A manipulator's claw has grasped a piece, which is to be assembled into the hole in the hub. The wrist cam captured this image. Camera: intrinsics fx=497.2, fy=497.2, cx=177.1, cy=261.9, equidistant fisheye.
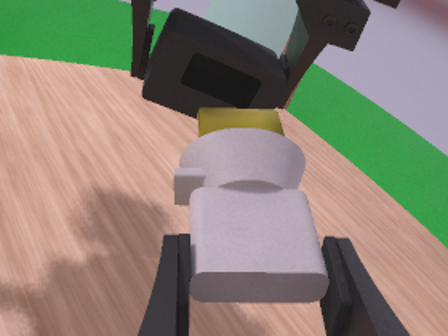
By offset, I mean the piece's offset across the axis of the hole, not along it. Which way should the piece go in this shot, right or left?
It should go left.

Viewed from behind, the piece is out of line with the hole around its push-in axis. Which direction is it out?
Counterclockwise
